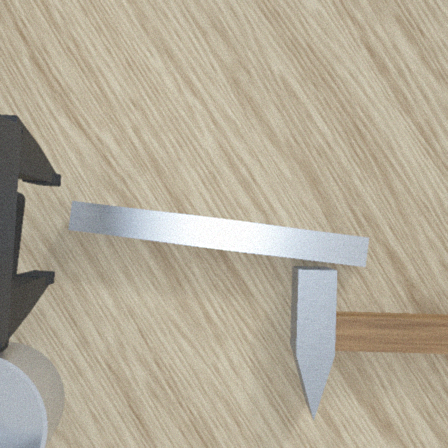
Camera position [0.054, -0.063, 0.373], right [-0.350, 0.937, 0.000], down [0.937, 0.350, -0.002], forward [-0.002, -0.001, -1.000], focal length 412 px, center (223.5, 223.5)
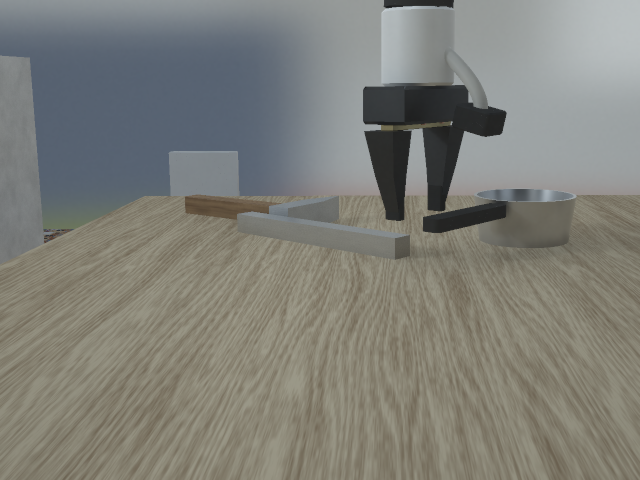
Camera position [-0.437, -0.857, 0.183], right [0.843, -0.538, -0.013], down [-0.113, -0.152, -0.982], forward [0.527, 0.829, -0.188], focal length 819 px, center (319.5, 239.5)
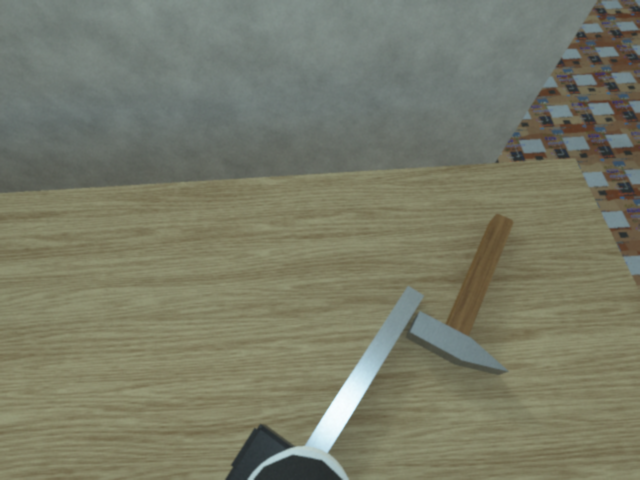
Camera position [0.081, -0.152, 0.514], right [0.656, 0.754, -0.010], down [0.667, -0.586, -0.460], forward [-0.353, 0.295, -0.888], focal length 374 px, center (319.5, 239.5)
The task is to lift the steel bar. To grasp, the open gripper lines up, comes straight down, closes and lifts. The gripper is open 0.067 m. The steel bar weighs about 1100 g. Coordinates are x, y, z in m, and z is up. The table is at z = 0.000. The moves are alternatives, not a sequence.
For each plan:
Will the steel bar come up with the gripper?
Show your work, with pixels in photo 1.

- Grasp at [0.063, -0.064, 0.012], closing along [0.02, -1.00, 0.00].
Open fingertips: [183, 221] and [255, 246]
Their height above the table: 0.012 m
Way in: a finger hits the steel bar at [172, 213].
Answer: No

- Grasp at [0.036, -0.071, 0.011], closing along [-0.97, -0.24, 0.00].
Open fingertips: [217, 240] and [226, 164]
Their height above the table: 0.011 m
Way in: a finger hits the steel bar at [206, 247].
Answer: No
